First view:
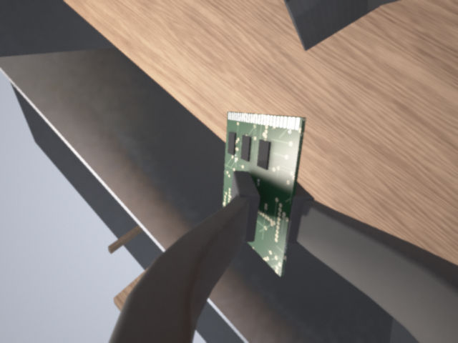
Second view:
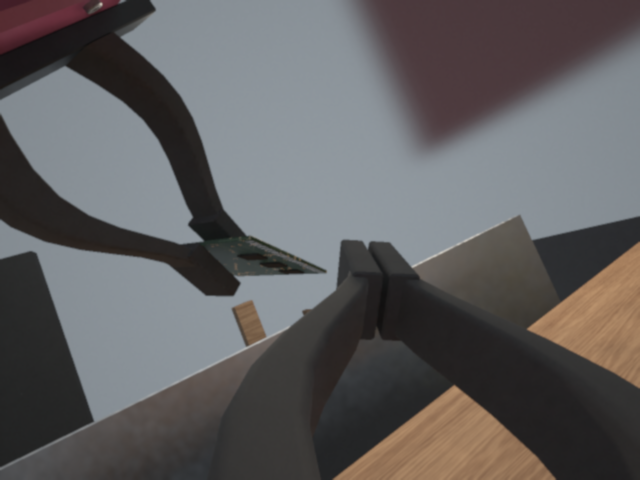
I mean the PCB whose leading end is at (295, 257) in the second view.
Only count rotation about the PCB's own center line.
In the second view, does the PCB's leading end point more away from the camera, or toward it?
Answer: toward
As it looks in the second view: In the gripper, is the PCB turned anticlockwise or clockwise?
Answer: anticlockwise
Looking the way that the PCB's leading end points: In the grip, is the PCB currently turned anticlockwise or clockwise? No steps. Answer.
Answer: clockwise
